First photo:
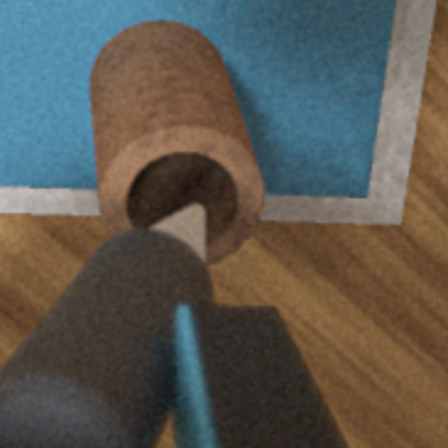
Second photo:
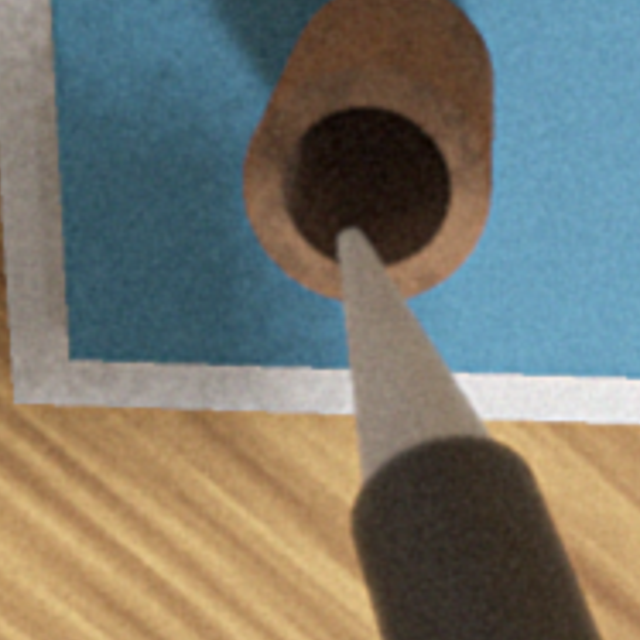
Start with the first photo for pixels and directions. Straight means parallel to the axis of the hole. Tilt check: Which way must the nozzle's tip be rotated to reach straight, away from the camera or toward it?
The tip must be rotated 18° toward the camera.

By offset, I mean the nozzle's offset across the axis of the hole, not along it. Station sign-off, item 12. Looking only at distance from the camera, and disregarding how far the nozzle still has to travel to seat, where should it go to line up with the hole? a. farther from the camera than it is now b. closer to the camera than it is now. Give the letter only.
a

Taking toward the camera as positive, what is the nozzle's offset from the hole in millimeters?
2 mm

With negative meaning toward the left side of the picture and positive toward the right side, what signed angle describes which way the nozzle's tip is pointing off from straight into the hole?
+11°

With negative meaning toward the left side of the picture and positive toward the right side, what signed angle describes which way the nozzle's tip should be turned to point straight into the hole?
-11°

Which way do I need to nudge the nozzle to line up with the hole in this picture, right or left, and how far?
Left, 1 mm
